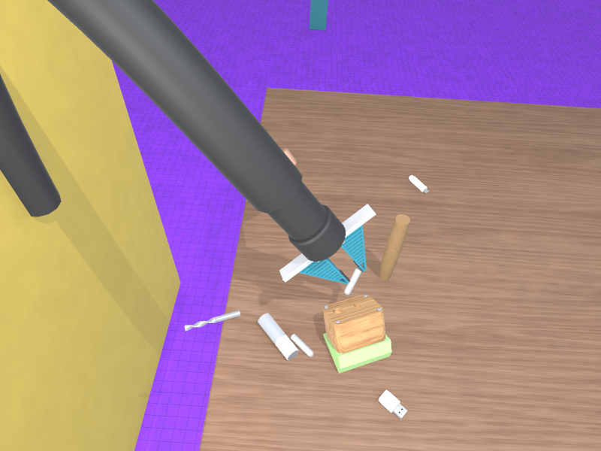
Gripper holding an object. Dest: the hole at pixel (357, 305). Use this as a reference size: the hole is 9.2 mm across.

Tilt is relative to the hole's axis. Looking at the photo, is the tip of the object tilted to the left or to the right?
To the left.
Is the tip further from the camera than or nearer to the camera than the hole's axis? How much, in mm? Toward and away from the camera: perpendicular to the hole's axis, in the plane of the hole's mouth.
Unclear from this view: somewhere between 1 mm nearer and 10 mm further. A closer look or another angle would help.
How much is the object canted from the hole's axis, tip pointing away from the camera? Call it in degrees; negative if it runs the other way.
-7.2
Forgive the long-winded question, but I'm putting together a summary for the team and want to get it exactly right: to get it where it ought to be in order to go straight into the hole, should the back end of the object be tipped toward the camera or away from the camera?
Toward
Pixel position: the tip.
[346, 294]
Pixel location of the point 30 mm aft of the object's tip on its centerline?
[356, 274]
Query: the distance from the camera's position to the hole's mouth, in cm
56.3 cm
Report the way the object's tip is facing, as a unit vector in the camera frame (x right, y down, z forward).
[-0.41, 0.88, 0.22]
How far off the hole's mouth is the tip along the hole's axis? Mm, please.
15 mm
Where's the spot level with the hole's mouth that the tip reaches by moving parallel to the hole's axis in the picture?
[347, 304]
